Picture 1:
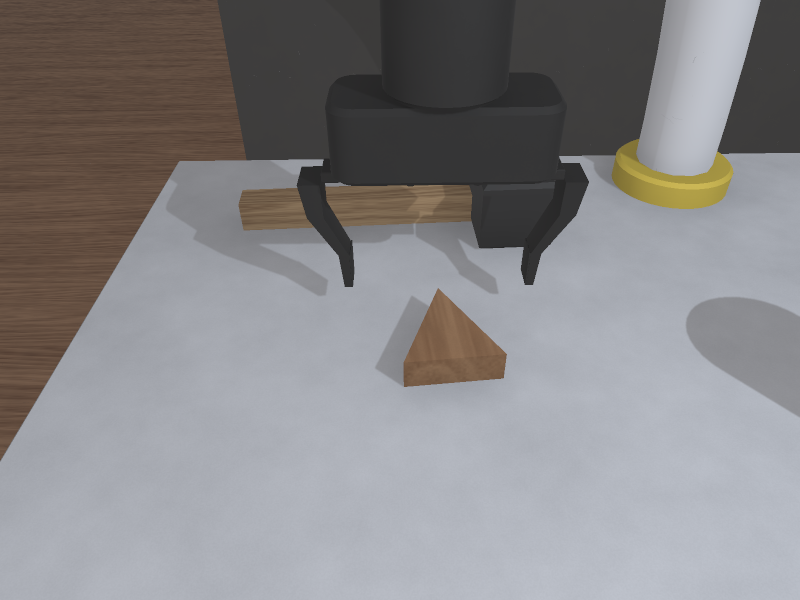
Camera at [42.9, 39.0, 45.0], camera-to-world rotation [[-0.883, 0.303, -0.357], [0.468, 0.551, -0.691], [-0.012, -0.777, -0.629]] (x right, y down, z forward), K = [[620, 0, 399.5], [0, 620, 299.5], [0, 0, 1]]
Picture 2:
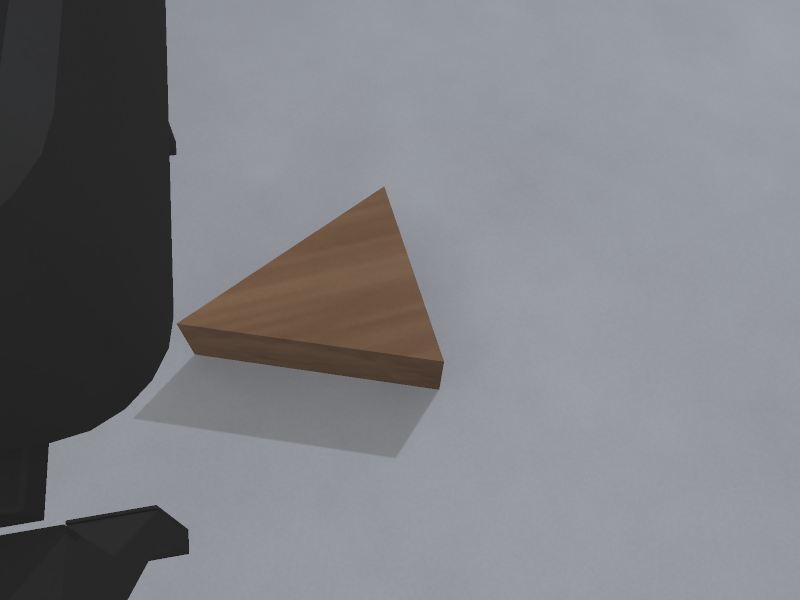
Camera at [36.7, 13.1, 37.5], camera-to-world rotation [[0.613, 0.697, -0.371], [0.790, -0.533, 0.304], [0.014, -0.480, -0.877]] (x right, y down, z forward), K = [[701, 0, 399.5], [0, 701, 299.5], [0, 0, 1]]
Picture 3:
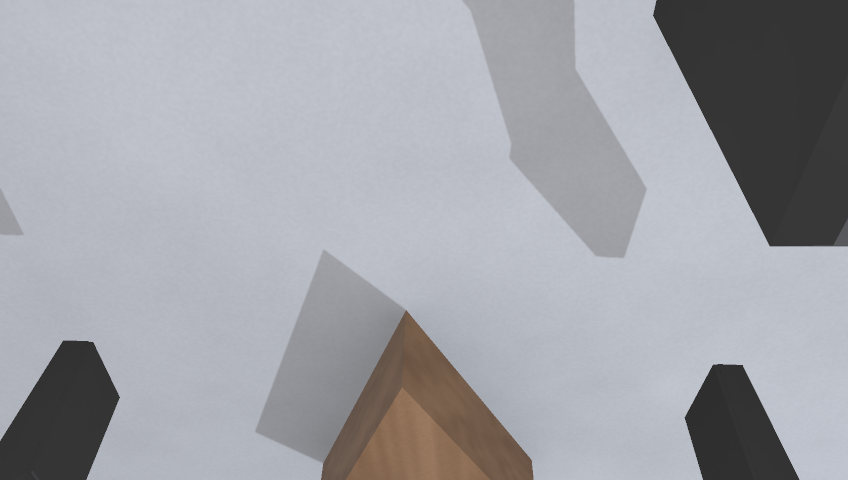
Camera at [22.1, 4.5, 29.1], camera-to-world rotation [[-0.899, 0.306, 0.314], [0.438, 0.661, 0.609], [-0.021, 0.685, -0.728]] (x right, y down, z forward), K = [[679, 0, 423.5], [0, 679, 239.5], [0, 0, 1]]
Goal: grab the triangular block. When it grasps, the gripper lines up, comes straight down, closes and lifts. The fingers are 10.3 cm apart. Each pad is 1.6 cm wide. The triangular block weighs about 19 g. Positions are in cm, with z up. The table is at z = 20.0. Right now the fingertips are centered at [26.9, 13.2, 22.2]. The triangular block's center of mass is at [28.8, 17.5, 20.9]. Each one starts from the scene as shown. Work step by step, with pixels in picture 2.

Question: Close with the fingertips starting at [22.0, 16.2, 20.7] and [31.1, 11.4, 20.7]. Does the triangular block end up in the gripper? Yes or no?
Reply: Open fingertips: [174, 173] and [184, 516]
Their height above the table: 0.7 cm
Way in: clear.
The fingers overlap it by 1.2 cm from their tips.
Width at the pads: 0.3 cm
Once gripped, the pads press on it about 25° from head-on.
Weight: about 19 g
Center of mass: [338, 303], 3.8 cm horizontally from the middle of where it's gripped
The pads can hold that.
Answer: Yes

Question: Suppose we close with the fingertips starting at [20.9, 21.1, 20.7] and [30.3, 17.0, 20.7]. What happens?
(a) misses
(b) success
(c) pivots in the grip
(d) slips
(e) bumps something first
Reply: Open fingertips: [288, 82] and [357, 360]
Their height above the table: 0.7 cm
Way in: a finger hits the triangular block at [386, 334].
Answer: e

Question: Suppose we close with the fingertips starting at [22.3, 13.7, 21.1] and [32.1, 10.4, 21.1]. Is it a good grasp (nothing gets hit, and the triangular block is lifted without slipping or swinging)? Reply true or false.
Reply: Open fingertips: [97, 214] and [160, 578]
Their height above the table: 1.1 cm
Way in: clear.
Between the pads: nothing. They close 0.8 cm to the side of it.
Answer: false

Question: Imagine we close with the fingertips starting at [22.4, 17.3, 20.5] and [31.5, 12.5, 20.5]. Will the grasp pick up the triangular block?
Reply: Open fingertips: [214, 169] and [235, 504]
Their height above the table: 0.5 cm
Way in: clear.
The fingers overlap it by 1.4 cm from their tips.
Width at the pads: 1.4 cm
Once gripped, the pads press on it about 25° from head-on.
Weight: about 19 g
Center of mass: [338, 303], 3.1 cm horizontally from the middle of where it's gripped
The pads can hold that.
Answer: Yes

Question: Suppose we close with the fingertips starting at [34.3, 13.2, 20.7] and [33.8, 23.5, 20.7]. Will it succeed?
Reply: Open fingertips: [323, 581] and [627, 320]
Their height above the table: 0.7 cm
Way in: clear.
Between the pads: nothing. They close 1.1 cm to the side of it.
Answer: No.
